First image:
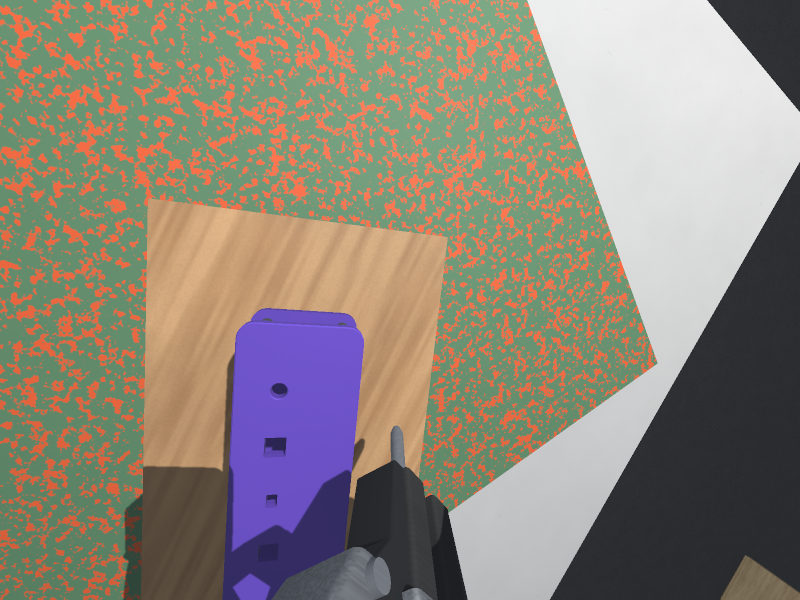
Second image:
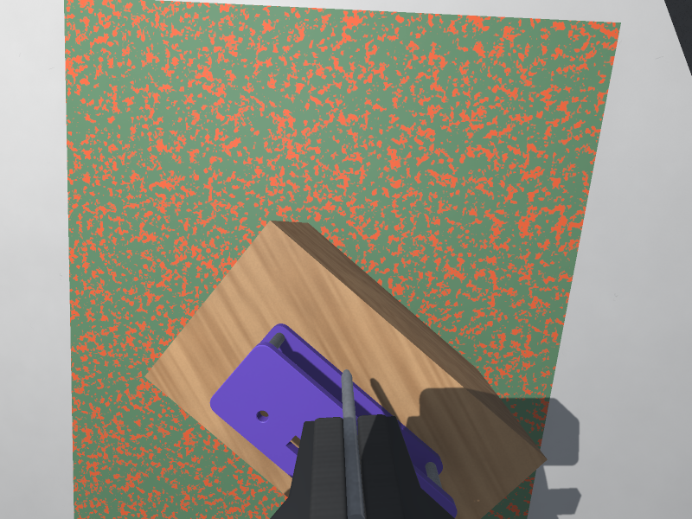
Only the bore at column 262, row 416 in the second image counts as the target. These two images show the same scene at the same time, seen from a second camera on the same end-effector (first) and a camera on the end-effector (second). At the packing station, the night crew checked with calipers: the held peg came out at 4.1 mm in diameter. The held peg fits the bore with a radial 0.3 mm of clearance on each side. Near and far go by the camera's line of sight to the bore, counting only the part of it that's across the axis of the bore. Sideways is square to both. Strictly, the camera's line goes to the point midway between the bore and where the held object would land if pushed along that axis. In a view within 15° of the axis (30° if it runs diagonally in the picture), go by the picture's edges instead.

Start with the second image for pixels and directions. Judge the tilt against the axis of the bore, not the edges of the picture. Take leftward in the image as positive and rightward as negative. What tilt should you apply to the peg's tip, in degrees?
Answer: -12°
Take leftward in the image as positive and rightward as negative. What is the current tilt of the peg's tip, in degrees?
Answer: 12°
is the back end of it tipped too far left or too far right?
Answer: right
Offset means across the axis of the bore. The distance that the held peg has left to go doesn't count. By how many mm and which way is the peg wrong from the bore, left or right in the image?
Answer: 24.4 mm right
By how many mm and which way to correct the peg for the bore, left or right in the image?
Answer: 24.4 mm left
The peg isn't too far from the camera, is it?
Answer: No, it isn't.
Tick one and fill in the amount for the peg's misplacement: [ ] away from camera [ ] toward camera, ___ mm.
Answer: Toward camera, 31.0 mm
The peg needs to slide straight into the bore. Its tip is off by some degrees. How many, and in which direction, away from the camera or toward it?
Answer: 14 degrees, toward the camera.
